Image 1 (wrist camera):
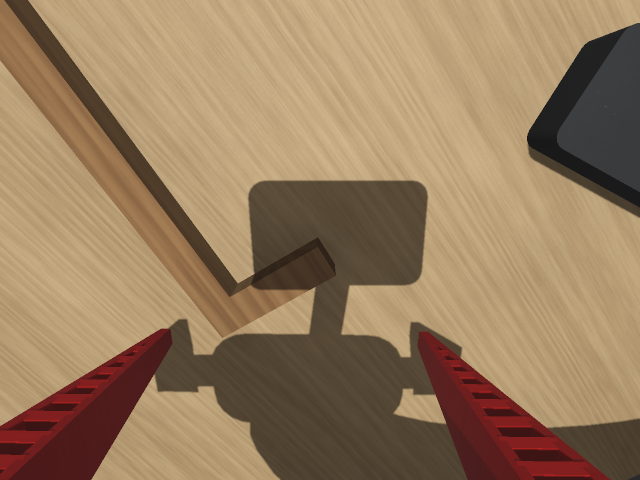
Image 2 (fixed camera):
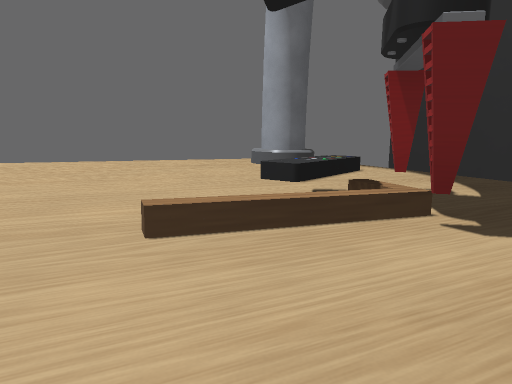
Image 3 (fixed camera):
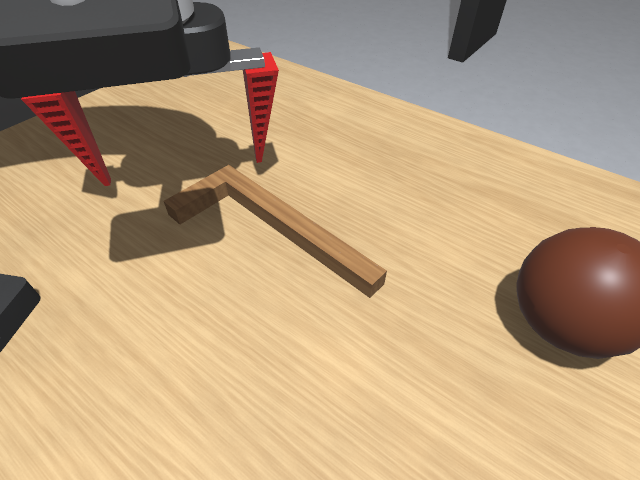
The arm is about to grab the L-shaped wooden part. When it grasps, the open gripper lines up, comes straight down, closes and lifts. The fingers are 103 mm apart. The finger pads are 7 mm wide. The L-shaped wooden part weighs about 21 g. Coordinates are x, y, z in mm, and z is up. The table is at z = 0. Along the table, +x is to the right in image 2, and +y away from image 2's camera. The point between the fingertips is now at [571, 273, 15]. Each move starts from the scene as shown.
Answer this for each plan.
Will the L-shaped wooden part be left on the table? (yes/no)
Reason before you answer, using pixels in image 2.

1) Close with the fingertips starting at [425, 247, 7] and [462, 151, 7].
Open fingertips: [164, 197] and [212, 253]
Their height above the table: 7 mm
Way in: clear.
The fingers overlap it by 6 mm from their tips.
Width at the pads: 13 mm
Once gripped, the pads press on it head-on.
Weight: about 21 g
Center of mass: [322, 204], 73 mm horizontally from the middle of where it's gripped
The pads can hold that.
Answer: no

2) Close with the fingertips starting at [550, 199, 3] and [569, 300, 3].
Open fingertips: [434, 228] and [394, 192]
Their height above the table: 3 mm
Way in: clear.
The fingers overlap it by 10 mm from their tips.
They meet a corner or a slope.
That's too steep for friction to hold.
Answer: yes

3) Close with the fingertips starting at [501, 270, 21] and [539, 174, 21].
Open fingertips: [300, 169] and [440, 197]
Their height above the table: 21 mm
Way in: clear.
Between the pads: nothing. They close 8 mm short of it.
Answer: yes

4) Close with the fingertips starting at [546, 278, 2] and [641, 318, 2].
Open fingertips: [371, 199] and [485, 191]
Their height above the table: 2 mm
Way in: a finger hits the L-shaped wooden part at [368, 181].
Answer: yes
